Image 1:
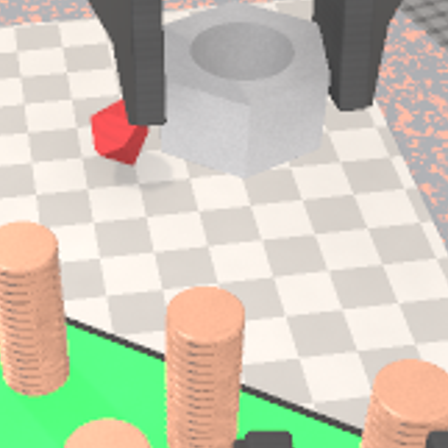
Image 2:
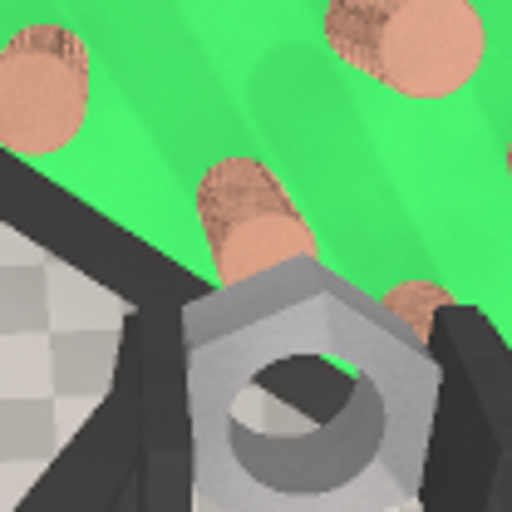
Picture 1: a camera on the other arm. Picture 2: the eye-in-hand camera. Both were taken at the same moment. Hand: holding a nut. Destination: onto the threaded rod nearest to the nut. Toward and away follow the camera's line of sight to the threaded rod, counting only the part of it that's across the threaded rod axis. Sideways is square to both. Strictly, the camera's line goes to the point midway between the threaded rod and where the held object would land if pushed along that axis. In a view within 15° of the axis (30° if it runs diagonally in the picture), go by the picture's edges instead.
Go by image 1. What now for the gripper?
Move the nut 5 mm left and 1 mm closer to the camera. Then slide it straight on.
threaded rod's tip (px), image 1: (205,311)
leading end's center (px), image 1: (237,123)
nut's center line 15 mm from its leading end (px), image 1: (241,59)
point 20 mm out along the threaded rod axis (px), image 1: (207,249)
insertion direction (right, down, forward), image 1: [0.02, 0.64, 0.77]
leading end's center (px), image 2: (286,373)
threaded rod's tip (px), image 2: (268,260)
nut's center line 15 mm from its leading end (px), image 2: (304,419)
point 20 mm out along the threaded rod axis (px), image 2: (285,295)
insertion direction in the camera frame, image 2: [0.00, -0.33, 0.94]
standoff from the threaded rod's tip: 54 mm
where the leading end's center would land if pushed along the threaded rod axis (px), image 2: (240,259)
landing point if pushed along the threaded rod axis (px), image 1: (227,310)
